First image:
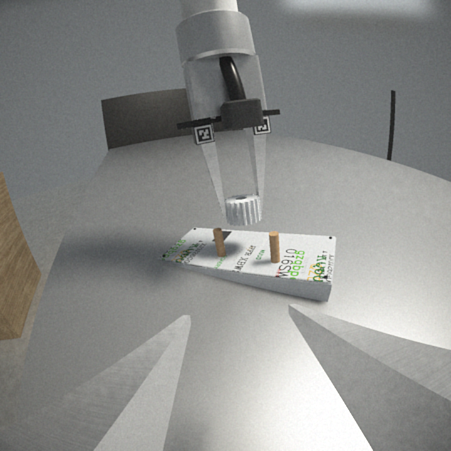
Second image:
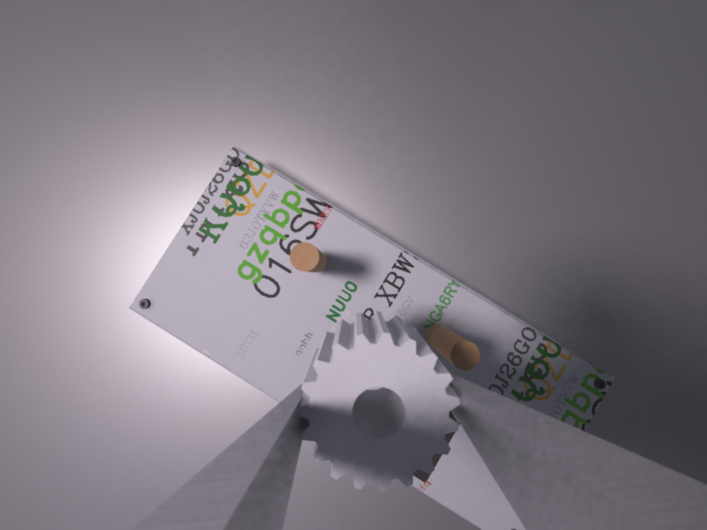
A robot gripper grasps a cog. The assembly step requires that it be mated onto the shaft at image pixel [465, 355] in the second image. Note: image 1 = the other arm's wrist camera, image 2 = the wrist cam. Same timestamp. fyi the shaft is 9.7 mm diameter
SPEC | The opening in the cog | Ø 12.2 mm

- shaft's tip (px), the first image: [217, 229]
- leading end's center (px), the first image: [244, 219]
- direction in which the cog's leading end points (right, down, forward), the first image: [0.15, 0.93, 0.32]
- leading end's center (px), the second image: [372, 370]
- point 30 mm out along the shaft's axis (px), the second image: [517, 392]
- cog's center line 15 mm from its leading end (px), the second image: [375, 394]
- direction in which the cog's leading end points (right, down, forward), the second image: [0.01, -0.04, 1.00]
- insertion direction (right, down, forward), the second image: [0.00, 0.04, 1.00]
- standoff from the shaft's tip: 4.0 mm
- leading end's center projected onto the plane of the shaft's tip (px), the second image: [371, 366]
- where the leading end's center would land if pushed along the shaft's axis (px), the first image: [244, 223]
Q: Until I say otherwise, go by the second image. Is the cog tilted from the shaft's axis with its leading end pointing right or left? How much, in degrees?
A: 1 degree right
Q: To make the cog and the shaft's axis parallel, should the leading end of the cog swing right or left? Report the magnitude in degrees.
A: 1 degree left
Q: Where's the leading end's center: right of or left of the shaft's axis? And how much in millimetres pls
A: 30.5 mm left
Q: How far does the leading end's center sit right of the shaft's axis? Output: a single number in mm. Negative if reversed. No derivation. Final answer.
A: -30.5
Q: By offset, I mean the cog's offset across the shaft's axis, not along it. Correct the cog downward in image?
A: No
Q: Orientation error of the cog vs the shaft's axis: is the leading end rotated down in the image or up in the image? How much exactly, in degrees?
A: 5 degrees up
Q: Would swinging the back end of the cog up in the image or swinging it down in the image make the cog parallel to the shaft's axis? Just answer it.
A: up
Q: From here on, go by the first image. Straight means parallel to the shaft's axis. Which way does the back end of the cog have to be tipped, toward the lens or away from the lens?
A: Toward the lens
